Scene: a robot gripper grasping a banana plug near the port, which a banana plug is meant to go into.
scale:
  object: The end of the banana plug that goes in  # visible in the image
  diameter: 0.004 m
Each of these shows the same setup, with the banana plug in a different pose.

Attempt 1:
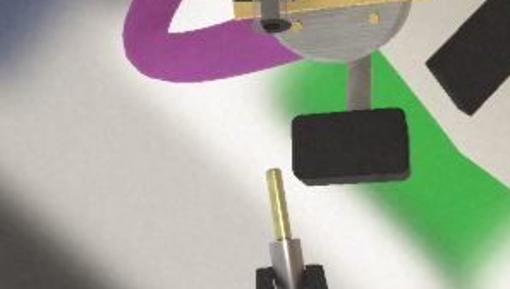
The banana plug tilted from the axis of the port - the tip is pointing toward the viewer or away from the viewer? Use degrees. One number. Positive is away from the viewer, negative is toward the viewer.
0

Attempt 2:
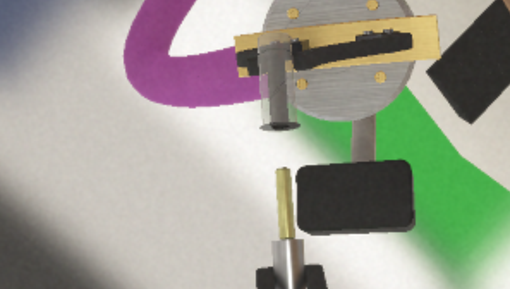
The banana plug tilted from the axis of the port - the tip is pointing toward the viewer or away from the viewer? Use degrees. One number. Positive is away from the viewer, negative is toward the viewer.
0

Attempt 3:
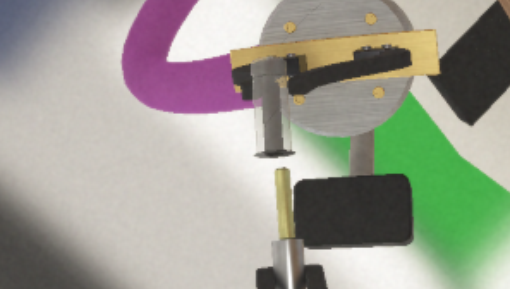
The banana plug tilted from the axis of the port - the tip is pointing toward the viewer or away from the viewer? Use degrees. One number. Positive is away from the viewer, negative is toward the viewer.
0
